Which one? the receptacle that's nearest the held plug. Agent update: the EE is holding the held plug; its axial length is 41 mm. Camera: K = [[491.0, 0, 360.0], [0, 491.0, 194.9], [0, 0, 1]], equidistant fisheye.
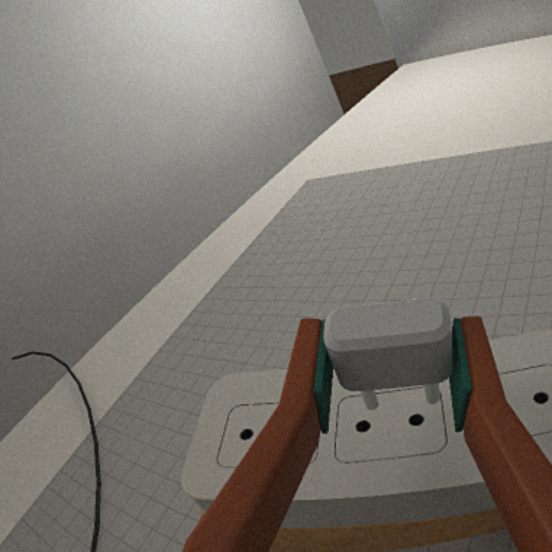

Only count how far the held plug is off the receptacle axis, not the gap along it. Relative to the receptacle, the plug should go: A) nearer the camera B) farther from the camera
B

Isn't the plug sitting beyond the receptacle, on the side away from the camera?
No

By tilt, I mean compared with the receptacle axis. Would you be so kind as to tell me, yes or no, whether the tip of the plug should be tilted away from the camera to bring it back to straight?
No

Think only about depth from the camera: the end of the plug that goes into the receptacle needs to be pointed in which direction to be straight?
Toward the camera

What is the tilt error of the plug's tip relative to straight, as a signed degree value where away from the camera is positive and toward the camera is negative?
+9°

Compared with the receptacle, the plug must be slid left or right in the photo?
Left

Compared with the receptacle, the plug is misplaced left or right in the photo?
Right
